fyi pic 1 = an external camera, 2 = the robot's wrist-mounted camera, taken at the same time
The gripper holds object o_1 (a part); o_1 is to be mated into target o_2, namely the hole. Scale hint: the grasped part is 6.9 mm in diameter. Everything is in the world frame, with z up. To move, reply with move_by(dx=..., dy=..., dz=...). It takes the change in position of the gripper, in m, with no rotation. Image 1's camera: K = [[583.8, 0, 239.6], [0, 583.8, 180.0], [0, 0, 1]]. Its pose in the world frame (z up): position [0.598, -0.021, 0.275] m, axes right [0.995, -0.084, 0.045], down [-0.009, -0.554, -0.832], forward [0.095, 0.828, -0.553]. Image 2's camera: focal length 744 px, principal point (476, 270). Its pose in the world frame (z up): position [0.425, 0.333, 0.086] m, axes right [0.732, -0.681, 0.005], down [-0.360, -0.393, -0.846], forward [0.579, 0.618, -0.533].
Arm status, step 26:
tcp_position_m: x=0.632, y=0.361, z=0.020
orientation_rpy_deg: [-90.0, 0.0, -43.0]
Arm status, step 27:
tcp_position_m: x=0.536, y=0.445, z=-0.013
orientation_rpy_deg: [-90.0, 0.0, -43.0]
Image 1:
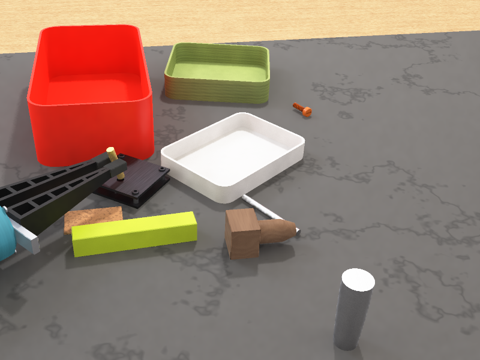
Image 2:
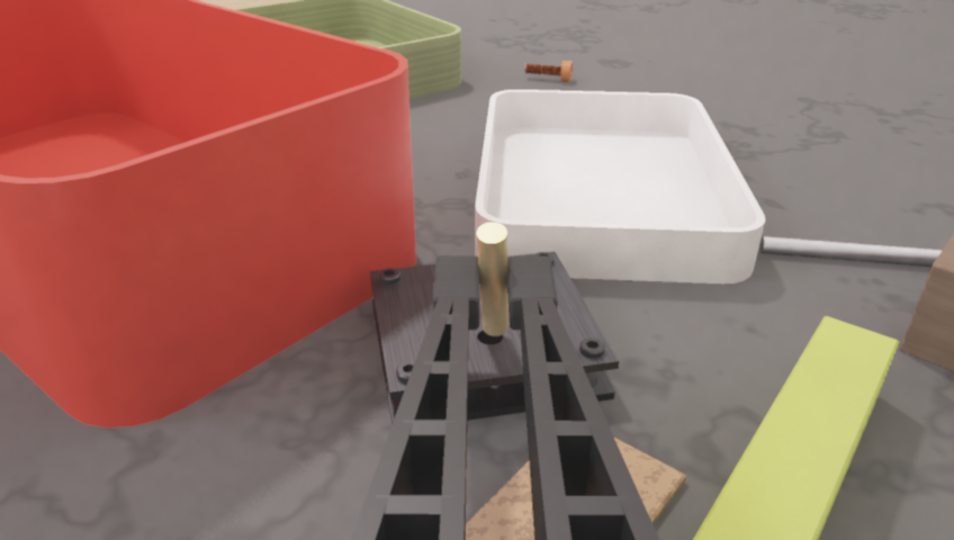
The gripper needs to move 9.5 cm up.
move_by(dx=0.000, dy=0.000, dz=0.095)
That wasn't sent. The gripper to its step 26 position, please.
move_by(dx=0.096, dy=-0.084, dz=0.033)
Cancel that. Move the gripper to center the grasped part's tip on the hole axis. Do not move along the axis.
move_by(dx=-0.001, dy=0.001, dz=0.000)
